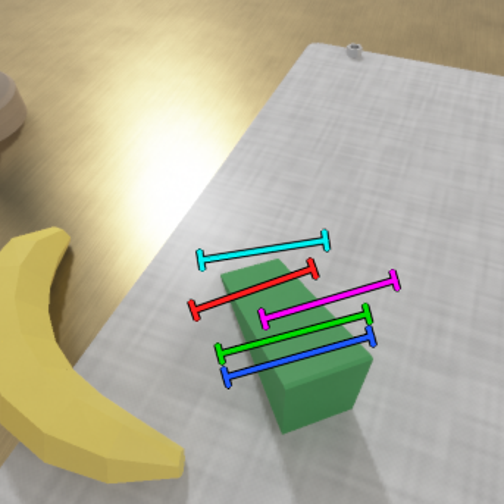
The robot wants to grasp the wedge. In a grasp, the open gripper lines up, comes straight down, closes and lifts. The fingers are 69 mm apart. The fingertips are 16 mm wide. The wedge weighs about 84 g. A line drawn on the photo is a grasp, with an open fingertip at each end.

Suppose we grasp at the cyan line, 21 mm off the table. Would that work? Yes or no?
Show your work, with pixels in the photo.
Open fingertips: (200, 260) and (325, 240)
Way in: clear.
Between the pads: nothing. They close 10 mm short of it.
Answer: No
